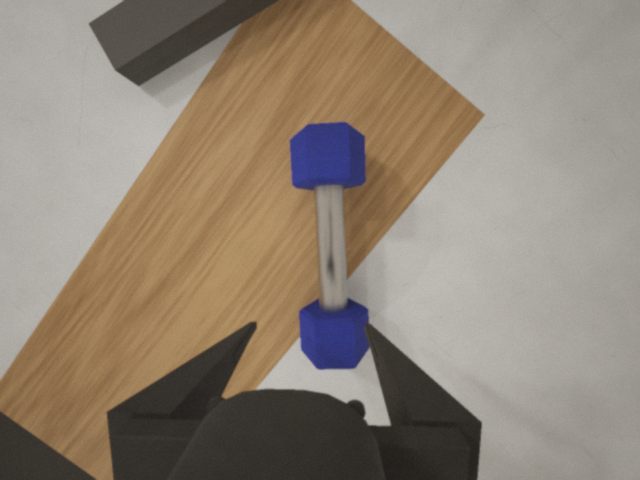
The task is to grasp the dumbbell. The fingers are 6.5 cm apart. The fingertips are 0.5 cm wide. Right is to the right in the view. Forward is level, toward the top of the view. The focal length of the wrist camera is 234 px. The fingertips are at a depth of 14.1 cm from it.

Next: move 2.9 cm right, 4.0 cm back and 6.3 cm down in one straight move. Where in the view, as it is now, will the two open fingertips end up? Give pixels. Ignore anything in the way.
[311, 334] and [385, 336]

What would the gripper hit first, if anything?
The dumbbell

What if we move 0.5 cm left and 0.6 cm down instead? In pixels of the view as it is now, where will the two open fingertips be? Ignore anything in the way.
[251, 320] and [354, 321]

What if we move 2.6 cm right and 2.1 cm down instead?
[303, 310] and [397, 312]
